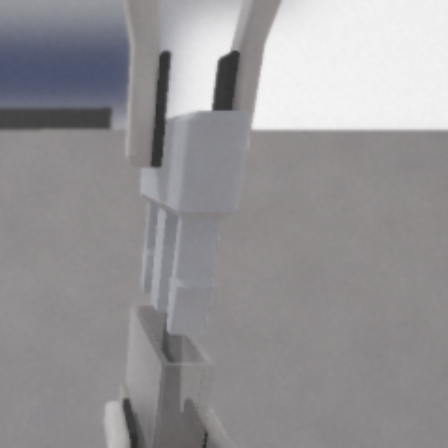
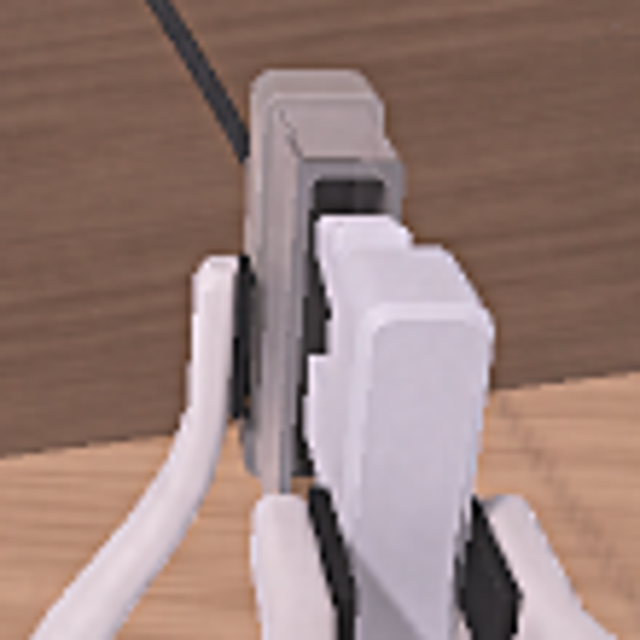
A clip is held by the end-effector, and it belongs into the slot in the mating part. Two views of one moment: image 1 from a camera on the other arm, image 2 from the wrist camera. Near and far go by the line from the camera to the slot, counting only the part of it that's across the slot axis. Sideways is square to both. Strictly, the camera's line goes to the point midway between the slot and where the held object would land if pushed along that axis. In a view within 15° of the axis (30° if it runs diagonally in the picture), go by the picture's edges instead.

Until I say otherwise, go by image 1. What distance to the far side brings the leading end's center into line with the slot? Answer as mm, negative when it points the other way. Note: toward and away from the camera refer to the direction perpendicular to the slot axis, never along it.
0.0
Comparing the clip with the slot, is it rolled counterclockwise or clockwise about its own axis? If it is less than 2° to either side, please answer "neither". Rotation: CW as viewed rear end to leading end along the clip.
neither
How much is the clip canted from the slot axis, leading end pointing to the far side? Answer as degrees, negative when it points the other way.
0.0
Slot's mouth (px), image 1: (166, 329)
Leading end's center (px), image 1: (168, 308)
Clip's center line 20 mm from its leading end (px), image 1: (179, 206)
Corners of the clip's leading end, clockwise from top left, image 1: (140, 289), (167, 288), (206, 334), (170, 334)
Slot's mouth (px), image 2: (335, 372)
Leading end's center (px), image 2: (341, 390)
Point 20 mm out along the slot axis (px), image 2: (365, 461)
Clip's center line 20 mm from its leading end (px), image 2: (373, 486)
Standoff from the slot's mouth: 4.6 mm
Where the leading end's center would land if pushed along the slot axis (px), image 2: (335, 372)
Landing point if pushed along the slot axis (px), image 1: (166, 329)
